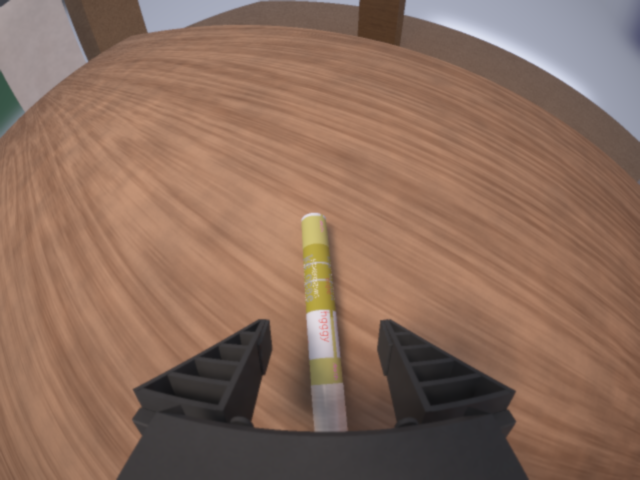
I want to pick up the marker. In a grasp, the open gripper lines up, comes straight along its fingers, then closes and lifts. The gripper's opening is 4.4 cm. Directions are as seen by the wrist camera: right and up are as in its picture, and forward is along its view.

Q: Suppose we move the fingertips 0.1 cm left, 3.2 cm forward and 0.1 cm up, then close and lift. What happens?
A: It's held firmly, and lifts cleanly.

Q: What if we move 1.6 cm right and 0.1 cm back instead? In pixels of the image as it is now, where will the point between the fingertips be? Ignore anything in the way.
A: (365, 336)

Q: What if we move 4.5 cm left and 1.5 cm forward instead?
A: (228, 321)

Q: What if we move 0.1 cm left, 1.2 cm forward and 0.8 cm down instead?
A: (321, 342)

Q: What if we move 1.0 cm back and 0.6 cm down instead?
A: (325, 359)

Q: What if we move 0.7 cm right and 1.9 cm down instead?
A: (341, 376)

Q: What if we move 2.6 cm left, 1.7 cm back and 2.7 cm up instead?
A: (248, 276)

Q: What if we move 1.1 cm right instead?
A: (351, 335)

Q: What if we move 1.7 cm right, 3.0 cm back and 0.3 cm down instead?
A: (381, 374)
